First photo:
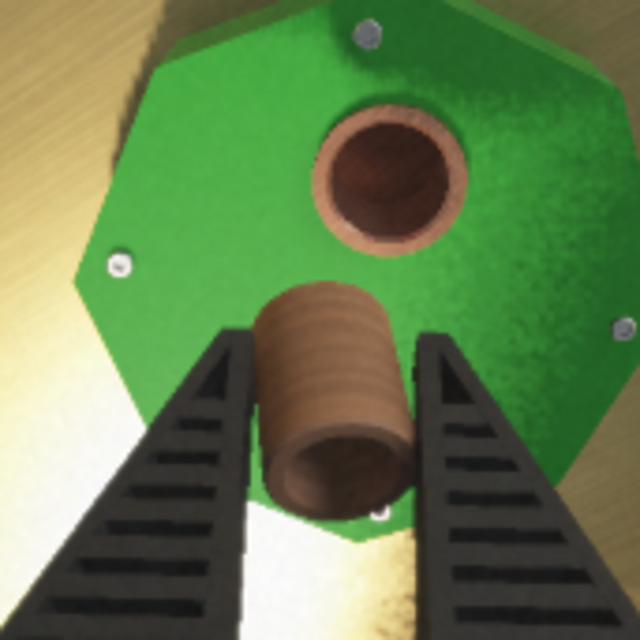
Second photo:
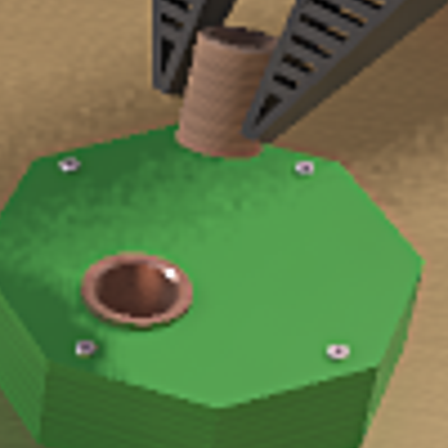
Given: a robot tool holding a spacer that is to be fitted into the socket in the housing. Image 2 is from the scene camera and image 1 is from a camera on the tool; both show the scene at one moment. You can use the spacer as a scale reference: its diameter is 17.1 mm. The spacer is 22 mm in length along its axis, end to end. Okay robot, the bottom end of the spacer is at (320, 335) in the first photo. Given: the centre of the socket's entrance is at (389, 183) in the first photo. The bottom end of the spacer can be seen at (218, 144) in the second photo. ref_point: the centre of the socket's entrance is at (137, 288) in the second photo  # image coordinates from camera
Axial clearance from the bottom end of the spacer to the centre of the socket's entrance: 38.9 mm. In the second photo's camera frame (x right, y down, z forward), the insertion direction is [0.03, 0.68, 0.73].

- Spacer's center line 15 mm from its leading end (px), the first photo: (334, 426)
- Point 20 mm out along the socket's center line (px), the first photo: (395, 226)
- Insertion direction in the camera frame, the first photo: [0.01, -0.44, 0.90]
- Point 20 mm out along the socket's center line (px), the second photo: (147, 214)
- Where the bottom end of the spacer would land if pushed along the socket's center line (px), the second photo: (195, 291)
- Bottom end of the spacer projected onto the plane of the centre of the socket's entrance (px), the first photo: (325, 230)
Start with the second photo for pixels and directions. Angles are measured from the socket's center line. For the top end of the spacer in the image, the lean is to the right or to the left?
right
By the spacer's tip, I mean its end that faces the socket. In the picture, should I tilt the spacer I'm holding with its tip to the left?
No
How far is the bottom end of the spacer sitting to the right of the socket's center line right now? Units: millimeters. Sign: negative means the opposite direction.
12.1
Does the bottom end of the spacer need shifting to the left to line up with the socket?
Yes
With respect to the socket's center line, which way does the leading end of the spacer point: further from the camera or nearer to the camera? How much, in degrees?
19° nearer
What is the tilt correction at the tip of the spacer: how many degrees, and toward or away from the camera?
19° away from the camera
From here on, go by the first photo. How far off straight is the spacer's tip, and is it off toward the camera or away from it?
18°, toward the camera
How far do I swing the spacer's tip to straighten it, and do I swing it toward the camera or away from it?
18°, away from the camera
